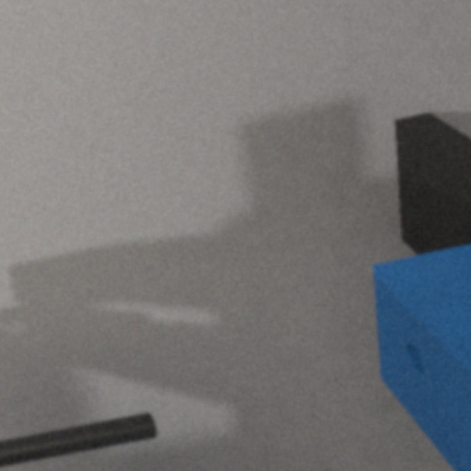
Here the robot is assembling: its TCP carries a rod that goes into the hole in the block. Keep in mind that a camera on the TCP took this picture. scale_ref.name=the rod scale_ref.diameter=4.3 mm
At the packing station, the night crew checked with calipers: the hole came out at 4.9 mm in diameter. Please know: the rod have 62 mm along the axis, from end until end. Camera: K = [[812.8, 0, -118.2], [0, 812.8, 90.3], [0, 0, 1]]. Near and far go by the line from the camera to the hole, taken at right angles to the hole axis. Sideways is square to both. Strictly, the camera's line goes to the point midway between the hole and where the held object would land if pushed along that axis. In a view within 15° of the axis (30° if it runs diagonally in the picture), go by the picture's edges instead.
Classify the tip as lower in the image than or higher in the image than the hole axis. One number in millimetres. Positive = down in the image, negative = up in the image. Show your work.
Tip at (154, 424), hole at (414, 359)
Gap along the axis ≈ 44.8 mm
Pushed straight in, it lands at (426, 372)
Its miss has a component of 16.2 px down in the image
Scale that way ≈ 6.74 px/mm
Offset = 16.2 / 6.74 = 2.4 mm
So: +2.4
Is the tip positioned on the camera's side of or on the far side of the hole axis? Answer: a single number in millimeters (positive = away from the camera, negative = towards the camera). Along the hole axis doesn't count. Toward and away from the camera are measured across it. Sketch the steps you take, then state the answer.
Tip at (154, 424), hole at (414, 359)
Gap along the axis ≈ 44.8 mm
Pushed straight in, it lands at (426, 372)
Its miss has a component of 6.0 px towards the camera
Scale that way ≈ 2.39 px/mm
Offset = 6.0 / 2.39 = 2.5 mm
So: -2.5
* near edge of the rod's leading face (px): (155, 424)
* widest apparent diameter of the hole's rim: 32 px
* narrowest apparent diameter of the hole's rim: 11 px
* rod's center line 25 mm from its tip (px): (11, 451)
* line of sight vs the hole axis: 70°
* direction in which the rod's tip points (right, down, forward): [0.96, -0.24, -0.12]
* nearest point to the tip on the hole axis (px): (149, 410)
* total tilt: 0°
